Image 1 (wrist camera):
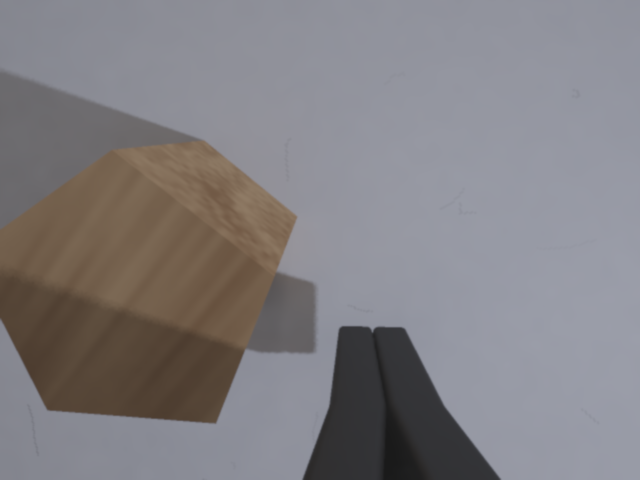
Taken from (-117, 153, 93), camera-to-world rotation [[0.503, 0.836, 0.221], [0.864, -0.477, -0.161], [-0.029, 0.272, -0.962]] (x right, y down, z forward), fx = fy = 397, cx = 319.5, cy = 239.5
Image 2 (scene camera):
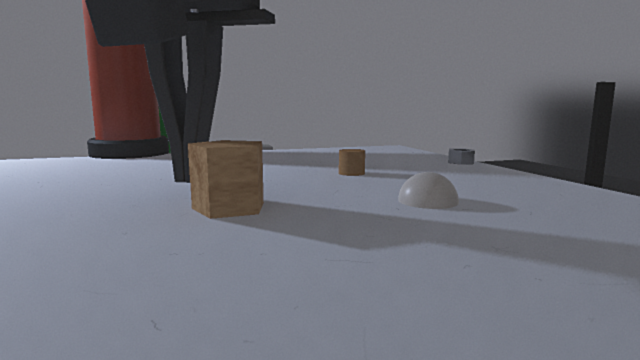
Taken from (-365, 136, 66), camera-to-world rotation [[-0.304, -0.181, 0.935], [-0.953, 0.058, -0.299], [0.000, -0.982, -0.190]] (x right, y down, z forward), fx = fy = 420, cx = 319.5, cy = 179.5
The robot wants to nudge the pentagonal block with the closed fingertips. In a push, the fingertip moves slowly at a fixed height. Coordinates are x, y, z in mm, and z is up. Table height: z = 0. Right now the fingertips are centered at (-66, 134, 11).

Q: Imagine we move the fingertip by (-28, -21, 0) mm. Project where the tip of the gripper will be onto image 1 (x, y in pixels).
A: (232, 309)

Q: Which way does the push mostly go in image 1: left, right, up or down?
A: left

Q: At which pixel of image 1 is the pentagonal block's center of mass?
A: (174, 265)

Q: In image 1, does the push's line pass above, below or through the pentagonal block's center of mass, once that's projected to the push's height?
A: Below it

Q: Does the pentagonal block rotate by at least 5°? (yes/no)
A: yes

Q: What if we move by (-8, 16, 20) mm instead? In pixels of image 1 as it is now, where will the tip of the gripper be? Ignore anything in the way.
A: (442, 355)

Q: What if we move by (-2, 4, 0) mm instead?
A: (383, 348)
